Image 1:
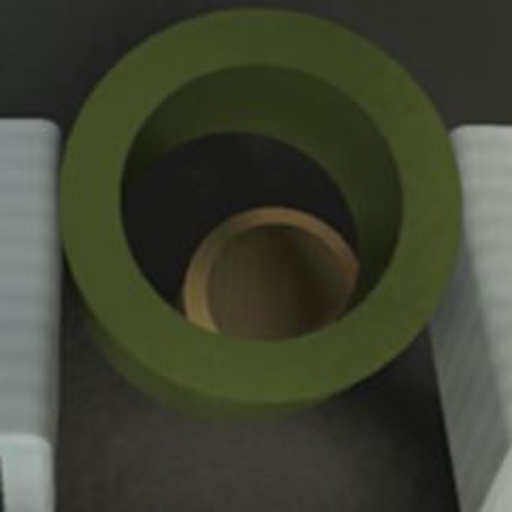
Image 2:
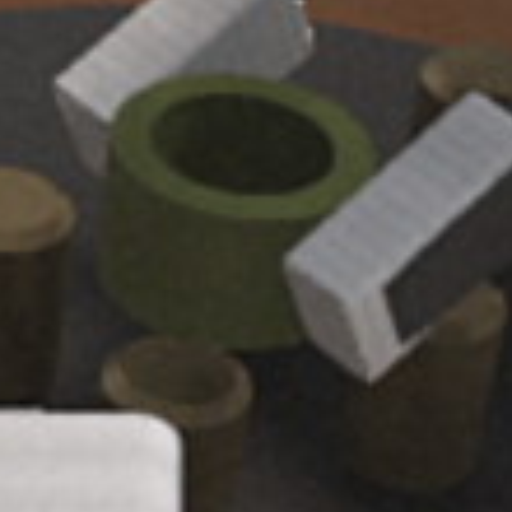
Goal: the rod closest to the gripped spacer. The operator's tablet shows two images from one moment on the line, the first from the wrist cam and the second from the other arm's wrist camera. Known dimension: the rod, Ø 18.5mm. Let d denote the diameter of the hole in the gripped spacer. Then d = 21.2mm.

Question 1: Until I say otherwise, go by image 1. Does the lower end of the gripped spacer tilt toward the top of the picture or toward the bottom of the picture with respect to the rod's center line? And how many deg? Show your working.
Lower end at (237, 248)
10 mm back along its center line: (250, 222)
If it were straight, that would be at (250, 222)
The difference has a component of 0.0 px toward the top of the picture
At about 12.22 px/mm, that's 0.0 / 12.22 = 0.0 mm
Its tail end leans asin(0.0 / 10) = 0° that way
=> 0°
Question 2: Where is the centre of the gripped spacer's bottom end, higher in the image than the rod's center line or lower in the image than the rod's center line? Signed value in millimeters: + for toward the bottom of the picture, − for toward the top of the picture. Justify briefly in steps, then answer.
Lower end at (237, 248), rod at (277, 292)
Gap along the axis ≈ 17.8 mm
Pushed straight on, it lands at (219, 284)
Its miss has a component of 8.0 px toward the top of the picture
Scale that way ≈ 9.85 px/mm
Offset = 8.0 / 9.85 = 0.8 mm
=> -0.8
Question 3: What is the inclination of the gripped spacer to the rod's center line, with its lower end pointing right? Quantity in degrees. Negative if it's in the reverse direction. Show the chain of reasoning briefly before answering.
Lower end at (237, 248)
10 mm back along its center line: (250, 222)
If it were straight, that would be at (250, 222)
The difference has a component of 0.0 px right
At about 12.5 px/mm, that's 0.0 / 12.5 = 0.0 mm
Its tail end leans asin(0.0 / 10) = 0° that way
=> 0
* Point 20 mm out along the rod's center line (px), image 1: (308, 252)
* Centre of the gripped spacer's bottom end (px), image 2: (223, 274)
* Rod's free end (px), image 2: (179, 369)
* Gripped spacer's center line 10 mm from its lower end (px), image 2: (234, 201)
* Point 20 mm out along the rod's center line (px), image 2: (198, 231)
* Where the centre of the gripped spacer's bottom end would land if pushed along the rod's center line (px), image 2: (205, 396)
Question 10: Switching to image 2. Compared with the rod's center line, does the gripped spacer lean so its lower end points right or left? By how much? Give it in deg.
0°
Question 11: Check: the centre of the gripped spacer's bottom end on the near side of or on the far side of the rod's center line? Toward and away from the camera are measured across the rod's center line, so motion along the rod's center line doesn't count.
Near side
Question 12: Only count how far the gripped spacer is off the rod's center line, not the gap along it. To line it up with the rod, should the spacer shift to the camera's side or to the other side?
the other side
